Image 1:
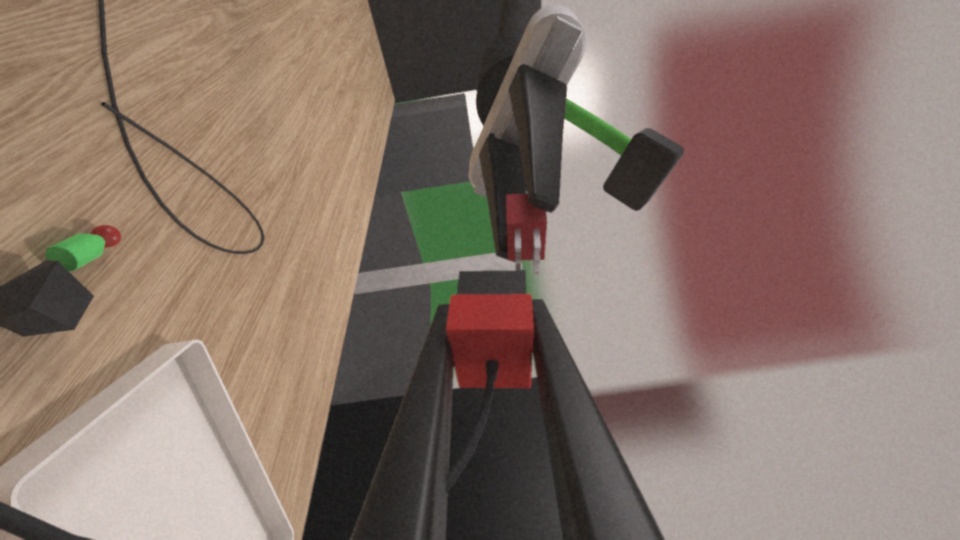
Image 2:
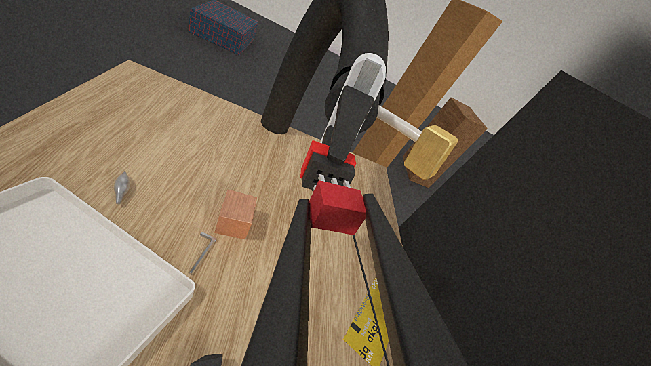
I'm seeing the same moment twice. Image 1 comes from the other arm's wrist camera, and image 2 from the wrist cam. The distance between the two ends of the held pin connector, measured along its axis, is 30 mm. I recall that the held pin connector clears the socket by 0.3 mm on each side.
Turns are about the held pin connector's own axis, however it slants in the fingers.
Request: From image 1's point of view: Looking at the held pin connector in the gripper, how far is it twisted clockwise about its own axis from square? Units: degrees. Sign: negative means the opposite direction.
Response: -27
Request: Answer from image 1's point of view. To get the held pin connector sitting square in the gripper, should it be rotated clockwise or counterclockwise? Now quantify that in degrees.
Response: clockwise, 27°
